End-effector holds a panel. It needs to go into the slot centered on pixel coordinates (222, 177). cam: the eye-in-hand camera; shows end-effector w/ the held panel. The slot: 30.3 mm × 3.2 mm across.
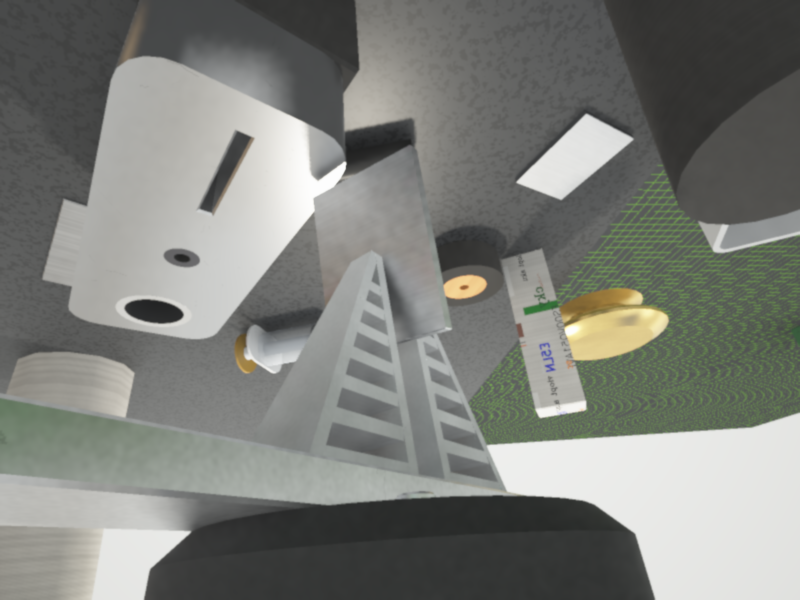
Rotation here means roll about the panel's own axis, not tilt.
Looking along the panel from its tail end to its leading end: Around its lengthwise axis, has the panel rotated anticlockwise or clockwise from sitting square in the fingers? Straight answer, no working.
Clockwise
